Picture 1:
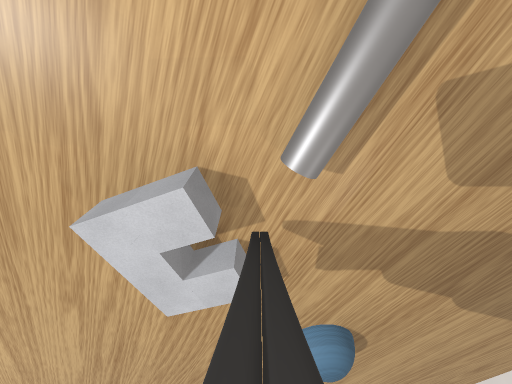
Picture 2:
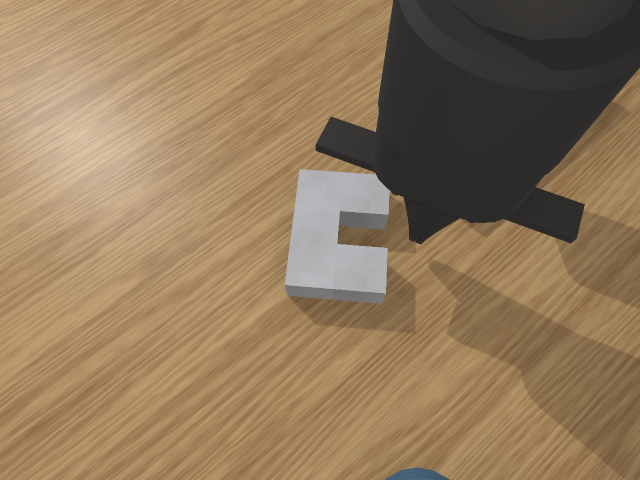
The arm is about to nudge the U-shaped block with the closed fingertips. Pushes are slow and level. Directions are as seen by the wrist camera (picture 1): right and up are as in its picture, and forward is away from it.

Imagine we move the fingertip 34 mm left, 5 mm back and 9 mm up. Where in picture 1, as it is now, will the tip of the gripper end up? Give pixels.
[185, 218]

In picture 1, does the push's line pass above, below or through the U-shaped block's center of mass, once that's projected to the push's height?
Above it

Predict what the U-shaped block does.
It slides, and turns counterclockwise by about 20° (seen from above).
